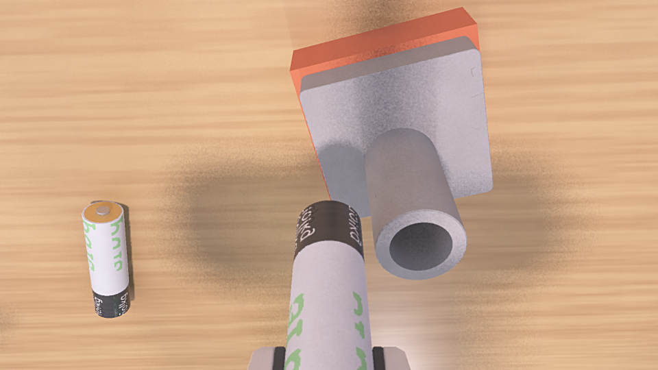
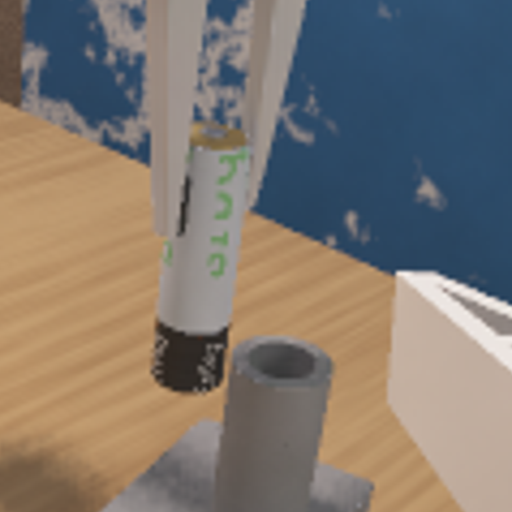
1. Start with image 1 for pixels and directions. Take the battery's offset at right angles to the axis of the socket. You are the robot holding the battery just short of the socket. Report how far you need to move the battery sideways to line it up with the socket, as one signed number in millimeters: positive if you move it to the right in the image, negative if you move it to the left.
+25.6 mm
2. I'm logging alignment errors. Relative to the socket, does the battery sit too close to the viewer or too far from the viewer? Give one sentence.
It sits too close to the viewer.
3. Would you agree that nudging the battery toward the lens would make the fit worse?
Yes
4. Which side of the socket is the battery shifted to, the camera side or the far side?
The camera side, 13.0 mm.
